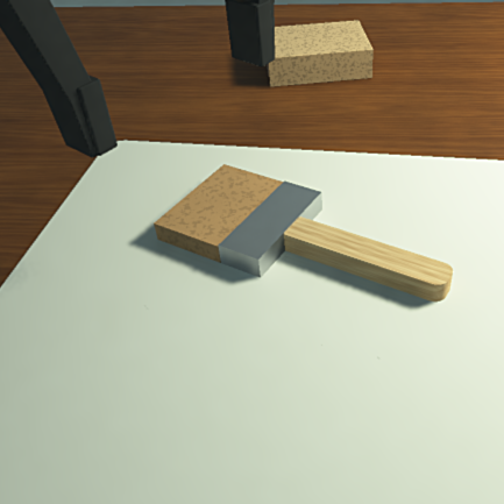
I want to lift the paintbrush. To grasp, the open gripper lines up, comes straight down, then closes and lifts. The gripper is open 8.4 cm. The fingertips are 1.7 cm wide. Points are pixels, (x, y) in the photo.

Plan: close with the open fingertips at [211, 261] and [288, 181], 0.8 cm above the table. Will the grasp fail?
No
